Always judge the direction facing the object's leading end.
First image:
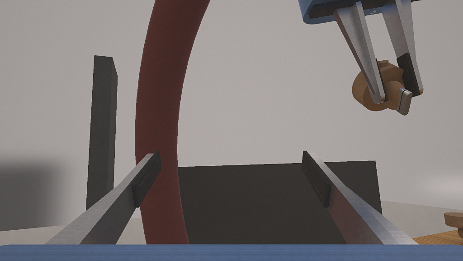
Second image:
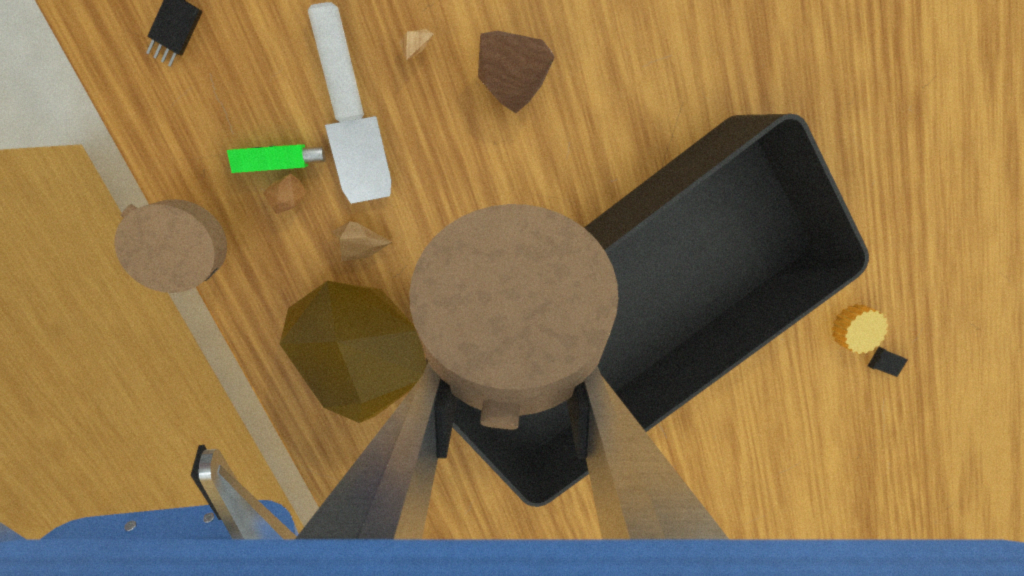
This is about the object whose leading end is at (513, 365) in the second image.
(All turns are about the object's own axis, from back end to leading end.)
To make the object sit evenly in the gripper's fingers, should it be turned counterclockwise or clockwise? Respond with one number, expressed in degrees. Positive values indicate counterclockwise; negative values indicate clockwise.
-7

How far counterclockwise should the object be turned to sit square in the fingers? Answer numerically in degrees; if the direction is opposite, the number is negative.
-7
